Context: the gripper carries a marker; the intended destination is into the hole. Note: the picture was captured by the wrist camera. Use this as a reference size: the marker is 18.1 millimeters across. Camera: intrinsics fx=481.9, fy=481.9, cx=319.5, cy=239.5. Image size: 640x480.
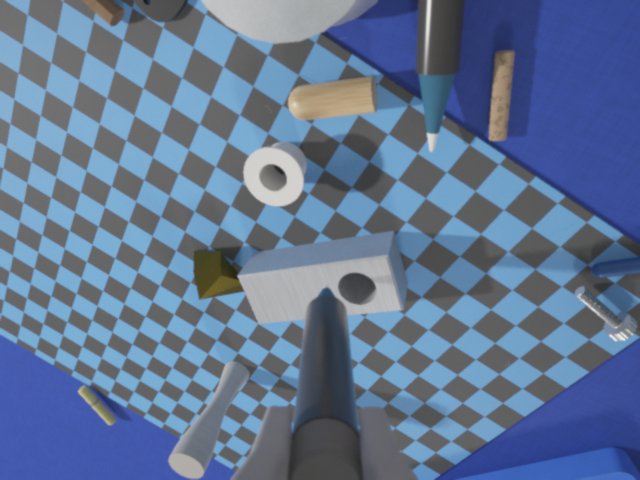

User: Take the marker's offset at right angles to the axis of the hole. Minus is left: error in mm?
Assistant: -15.1 mm

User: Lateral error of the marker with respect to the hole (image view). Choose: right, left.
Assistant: Left

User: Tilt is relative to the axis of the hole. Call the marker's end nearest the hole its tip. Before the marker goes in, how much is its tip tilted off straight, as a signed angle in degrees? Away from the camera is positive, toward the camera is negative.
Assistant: +19°

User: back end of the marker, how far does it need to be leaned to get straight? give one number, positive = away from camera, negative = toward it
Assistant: +19°

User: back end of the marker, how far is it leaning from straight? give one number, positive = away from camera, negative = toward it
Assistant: -19°

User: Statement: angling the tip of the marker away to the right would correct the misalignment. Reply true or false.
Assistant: true

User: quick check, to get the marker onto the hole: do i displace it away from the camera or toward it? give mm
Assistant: away from the camera, 1.4 mm

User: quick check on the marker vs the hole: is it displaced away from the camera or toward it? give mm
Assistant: toward the camera, 1.4 mm
